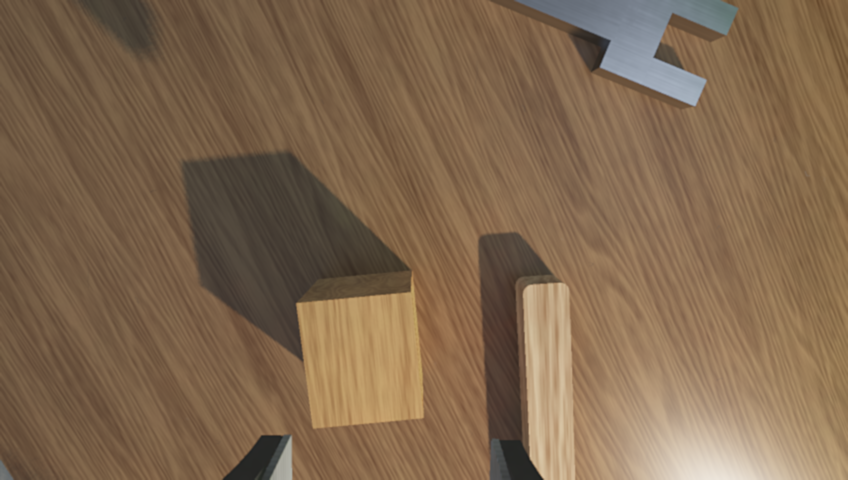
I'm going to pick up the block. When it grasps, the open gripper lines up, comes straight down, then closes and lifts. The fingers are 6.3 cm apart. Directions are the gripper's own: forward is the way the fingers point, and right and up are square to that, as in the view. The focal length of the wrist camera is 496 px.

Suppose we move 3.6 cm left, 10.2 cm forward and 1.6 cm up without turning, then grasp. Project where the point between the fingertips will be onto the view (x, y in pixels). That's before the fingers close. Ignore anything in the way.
[333, 314]

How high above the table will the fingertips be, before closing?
0.8 cm

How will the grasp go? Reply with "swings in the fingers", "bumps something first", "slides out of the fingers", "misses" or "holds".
bumps something first

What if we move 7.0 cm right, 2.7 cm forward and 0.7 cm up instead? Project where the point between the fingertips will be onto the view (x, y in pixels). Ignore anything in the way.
[583, 403]

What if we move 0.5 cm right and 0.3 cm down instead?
[407, 467]

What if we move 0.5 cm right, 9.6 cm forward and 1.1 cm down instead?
[409, 371]

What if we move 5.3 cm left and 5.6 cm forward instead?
[273, 381]

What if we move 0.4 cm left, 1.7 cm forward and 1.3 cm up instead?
[383, 397]

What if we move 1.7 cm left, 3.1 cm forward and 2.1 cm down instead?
[350, 462]

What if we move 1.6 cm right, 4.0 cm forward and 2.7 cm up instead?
[440, 336]
